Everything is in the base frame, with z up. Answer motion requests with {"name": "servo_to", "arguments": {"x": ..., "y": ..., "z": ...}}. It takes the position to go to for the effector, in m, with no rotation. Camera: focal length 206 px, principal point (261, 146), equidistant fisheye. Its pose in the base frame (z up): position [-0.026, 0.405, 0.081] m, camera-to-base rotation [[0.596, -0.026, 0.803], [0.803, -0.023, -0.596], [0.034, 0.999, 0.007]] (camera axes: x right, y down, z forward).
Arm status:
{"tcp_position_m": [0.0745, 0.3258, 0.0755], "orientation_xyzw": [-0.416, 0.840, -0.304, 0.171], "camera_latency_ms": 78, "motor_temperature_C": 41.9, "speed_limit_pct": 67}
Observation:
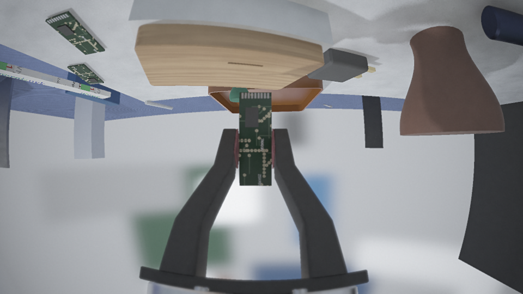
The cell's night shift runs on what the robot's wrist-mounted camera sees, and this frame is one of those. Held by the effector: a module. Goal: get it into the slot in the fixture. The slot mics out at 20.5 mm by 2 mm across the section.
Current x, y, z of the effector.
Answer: [0.0745, 0.3258, 0.0755]
